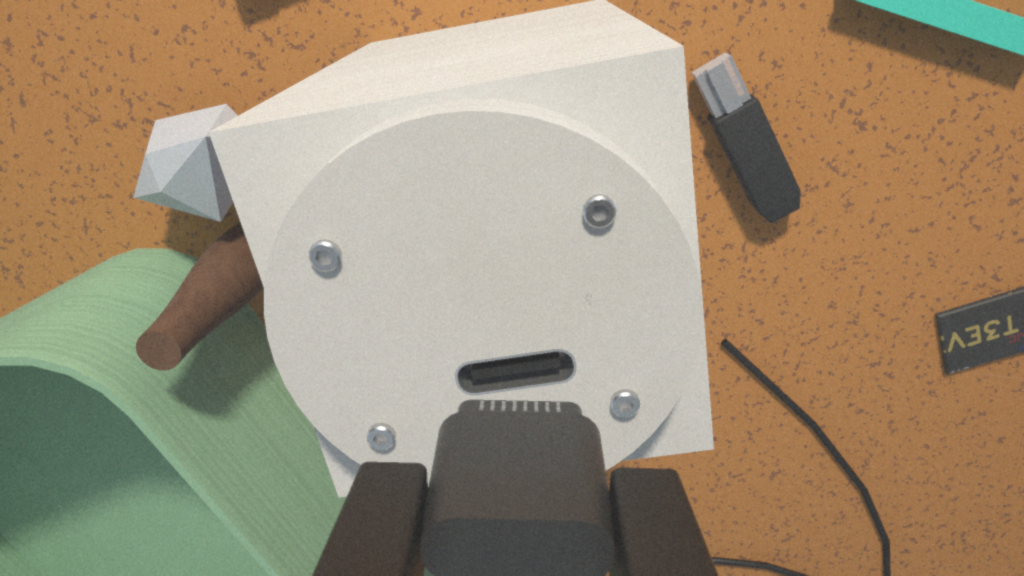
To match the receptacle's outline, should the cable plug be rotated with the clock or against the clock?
against

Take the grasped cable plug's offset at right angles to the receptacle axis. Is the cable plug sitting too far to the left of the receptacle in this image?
No
